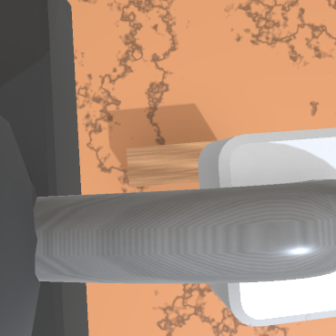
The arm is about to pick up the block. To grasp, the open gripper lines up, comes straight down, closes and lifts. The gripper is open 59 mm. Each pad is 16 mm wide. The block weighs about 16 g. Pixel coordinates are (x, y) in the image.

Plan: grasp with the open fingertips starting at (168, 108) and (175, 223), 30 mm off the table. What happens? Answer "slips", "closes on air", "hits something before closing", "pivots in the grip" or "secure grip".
closes on air
